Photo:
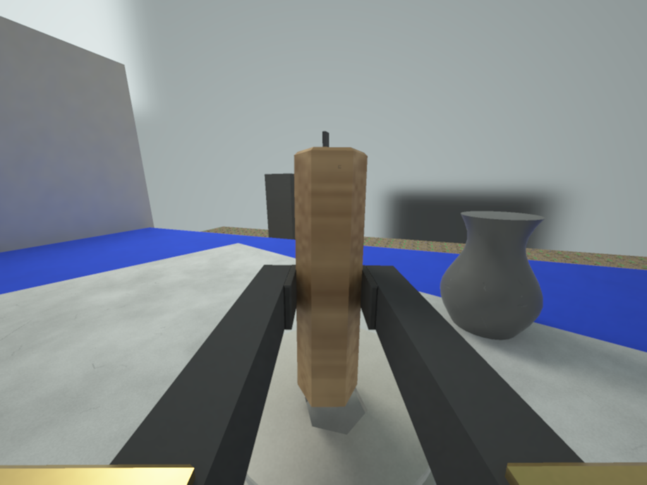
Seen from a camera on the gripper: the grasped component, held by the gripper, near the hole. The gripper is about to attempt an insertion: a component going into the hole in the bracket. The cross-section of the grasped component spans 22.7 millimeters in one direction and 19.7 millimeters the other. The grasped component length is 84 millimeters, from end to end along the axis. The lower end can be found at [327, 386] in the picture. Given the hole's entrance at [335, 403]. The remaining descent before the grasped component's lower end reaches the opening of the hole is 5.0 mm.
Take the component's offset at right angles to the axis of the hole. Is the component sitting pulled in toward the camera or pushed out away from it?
Pushed out away from the camera, 3 mm.
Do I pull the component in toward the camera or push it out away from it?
Pull it in toward the camera, 3 mm.
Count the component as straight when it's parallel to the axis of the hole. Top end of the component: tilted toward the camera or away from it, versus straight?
Away
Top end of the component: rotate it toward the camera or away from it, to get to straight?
Toward
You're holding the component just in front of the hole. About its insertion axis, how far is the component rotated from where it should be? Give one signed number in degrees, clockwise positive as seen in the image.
-14°
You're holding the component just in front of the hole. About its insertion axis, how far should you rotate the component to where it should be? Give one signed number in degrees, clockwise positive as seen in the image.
+14°
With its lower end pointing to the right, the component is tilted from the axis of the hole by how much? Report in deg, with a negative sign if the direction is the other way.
-1
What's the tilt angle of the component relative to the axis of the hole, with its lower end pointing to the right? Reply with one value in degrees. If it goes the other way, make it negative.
-1
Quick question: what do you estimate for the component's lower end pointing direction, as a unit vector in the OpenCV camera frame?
[-0.01, 0.98, 0.21]
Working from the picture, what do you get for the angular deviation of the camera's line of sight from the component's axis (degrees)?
47
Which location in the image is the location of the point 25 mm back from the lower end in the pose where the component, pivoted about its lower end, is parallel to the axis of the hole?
[326, 328]
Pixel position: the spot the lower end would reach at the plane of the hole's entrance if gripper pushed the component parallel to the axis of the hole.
[327, 396]
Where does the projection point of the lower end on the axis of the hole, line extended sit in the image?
[335, 392]
